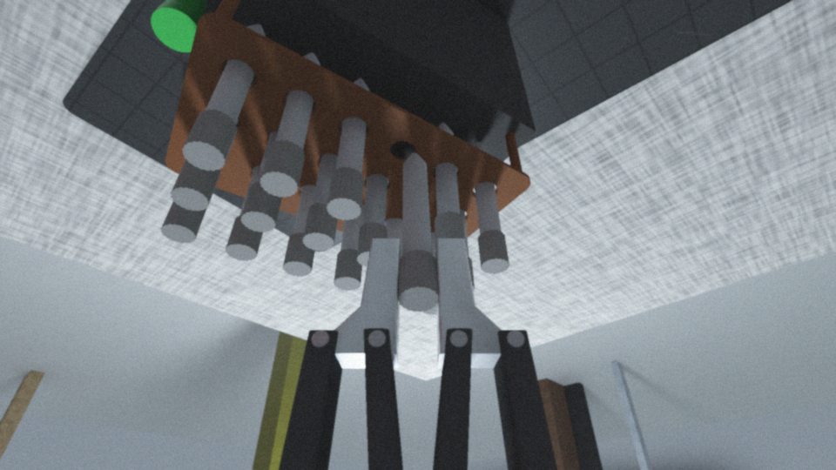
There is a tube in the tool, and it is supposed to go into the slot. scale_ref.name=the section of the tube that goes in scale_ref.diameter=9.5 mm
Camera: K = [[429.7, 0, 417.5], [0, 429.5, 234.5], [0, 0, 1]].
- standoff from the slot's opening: 3.6 mm

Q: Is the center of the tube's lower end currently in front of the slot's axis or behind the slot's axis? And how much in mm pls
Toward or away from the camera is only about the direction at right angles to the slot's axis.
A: in front, 1.8 mm

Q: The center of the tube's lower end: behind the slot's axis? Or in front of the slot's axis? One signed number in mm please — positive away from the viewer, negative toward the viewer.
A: -1.8
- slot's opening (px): (402, 152)

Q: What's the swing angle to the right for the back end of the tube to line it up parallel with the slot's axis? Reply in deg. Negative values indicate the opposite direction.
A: -1

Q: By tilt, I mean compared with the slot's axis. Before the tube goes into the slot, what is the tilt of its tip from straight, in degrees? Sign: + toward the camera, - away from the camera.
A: -10°
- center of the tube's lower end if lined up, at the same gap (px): (402, 158)
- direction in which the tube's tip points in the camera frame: [-0.02, -0.69, 0.72]
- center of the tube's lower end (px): (414, 155)
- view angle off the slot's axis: 42°
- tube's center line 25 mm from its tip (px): (415, 191)
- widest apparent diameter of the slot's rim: 26 px
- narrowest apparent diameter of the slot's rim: 19 px
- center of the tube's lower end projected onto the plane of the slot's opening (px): (414, 149)
